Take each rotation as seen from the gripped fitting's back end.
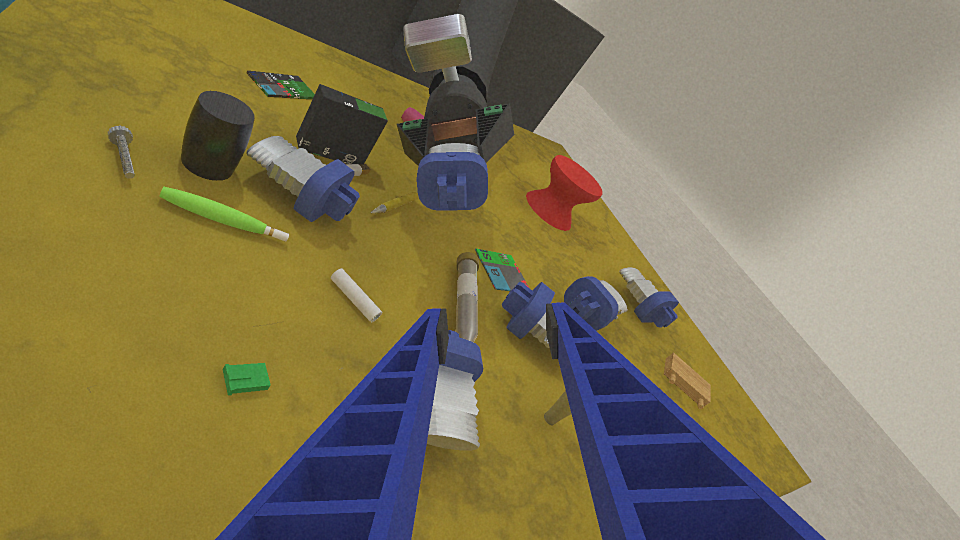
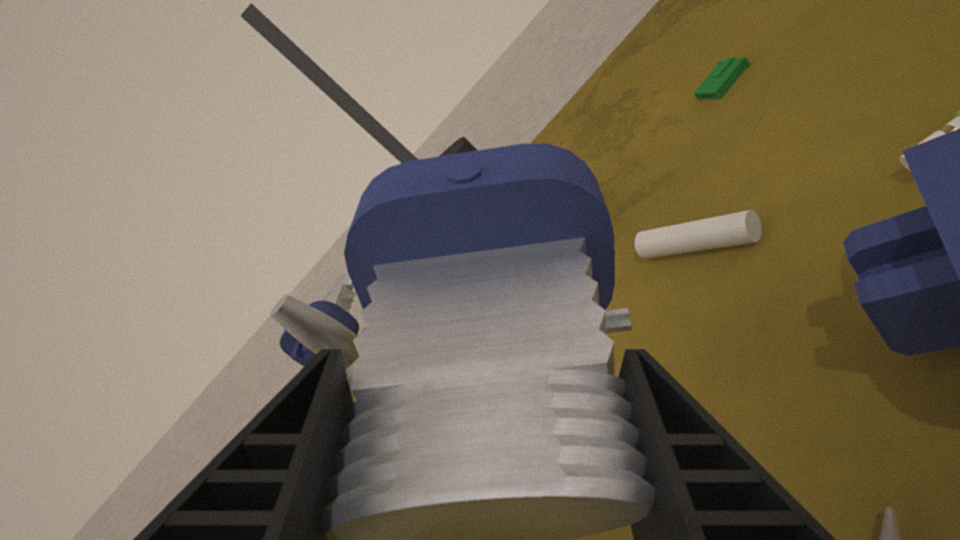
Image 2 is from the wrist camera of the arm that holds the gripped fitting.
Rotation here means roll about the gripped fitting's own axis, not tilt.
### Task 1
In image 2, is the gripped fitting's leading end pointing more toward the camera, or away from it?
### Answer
away
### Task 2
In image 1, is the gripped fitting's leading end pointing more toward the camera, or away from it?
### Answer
toward
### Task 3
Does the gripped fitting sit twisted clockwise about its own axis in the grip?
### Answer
no
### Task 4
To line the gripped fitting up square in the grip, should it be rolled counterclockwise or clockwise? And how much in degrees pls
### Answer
clockwise, 9°
